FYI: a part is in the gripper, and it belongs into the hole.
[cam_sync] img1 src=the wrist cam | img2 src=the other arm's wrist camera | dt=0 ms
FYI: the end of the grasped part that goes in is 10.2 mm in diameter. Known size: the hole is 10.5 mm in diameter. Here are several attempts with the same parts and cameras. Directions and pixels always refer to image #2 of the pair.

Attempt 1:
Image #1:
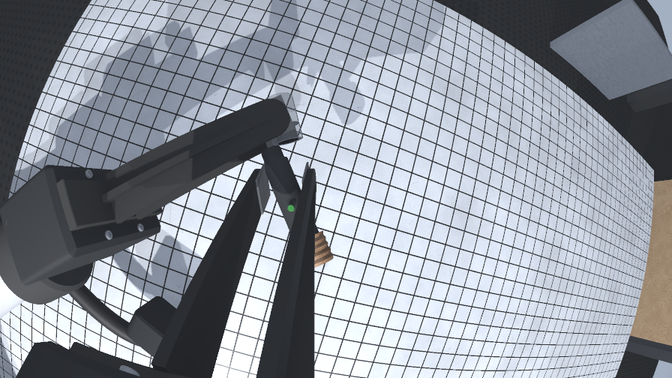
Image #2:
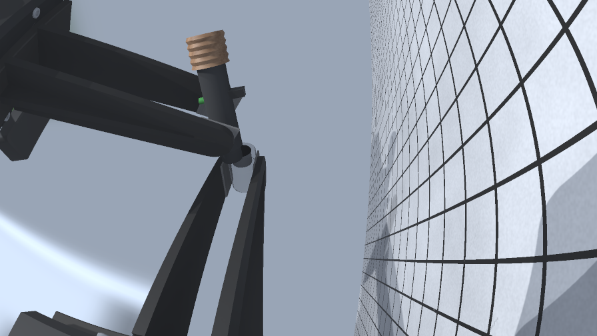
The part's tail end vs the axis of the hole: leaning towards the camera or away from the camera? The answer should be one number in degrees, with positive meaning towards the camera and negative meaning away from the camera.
-10

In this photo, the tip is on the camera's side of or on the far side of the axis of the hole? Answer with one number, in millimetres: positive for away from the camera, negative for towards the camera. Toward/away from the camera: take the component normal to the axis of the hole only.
-8.6

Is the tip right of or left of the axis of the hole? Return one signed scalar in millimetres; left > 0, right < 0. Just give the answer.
4.7
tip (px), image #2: [232, 158]

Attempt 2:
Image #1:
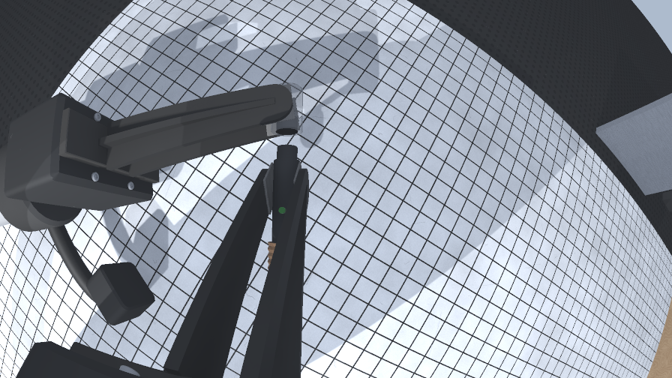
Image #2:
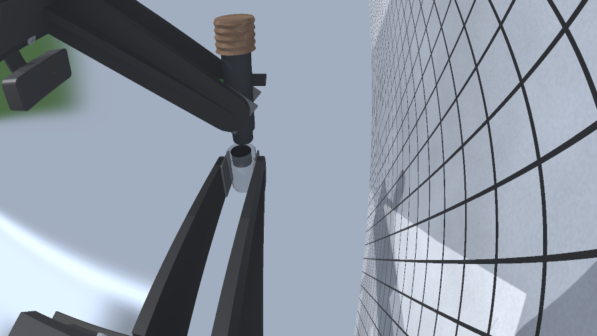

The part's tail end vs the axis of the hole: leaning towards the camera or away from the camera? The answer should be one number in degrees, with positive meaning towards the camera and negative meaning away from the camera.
2

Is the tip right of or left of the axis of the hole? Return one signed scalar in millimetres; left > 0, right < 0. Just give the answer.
-2.1
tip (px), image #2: [243, 139]

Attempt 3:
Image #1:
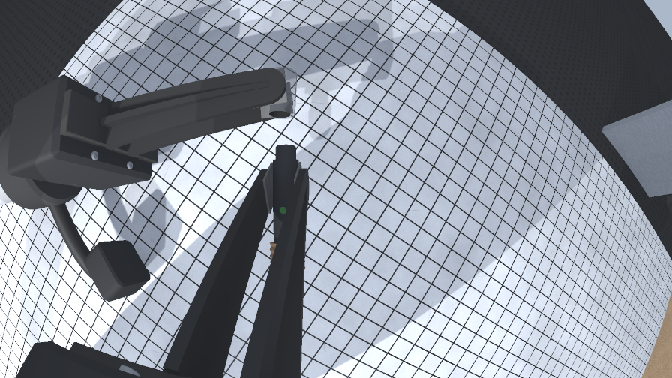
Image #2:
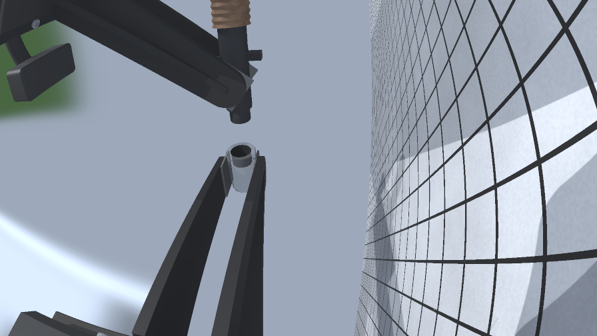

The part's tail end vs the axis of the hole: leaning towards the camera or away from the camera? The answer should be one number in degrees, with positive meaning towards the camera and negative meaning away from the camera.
-2

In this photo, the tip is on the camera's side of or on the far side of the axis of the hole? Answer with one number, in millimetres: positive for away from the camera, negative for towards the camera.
3.2

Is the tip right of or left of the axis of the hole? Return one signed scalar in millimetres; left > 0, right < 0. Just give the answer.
-2.2
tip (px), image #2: [240, 119]

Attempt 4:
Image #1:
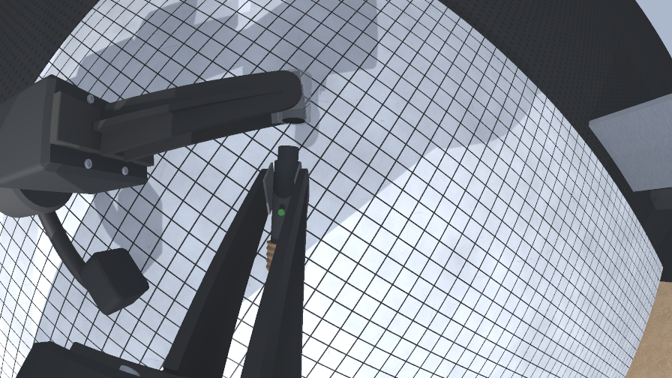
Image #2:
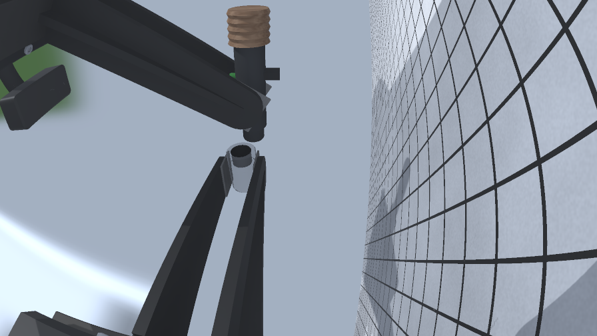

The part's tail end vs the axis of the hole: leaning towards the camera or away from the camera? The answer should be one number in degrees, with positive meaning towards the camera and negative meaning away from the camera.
3

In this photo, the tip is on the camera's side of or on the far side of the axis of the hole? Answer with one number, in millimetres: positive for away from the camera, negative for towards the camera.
-4.9

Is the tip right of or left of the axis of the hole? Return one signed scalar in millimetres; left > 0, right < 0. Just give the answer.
-7.5
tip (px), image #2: [253, 136]

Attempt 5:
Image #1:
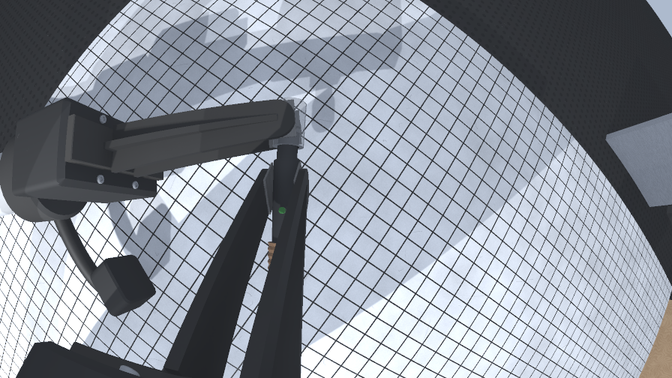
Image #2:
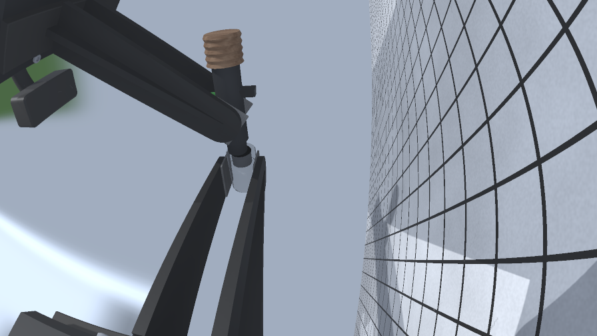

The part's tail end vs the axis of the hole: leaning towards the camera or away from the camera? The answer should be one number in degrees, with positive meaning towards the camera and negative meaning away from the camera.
-2

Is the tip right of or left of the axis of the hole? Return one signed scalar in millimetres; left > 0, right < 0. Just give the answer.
1.5
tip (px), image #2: [237, 150]
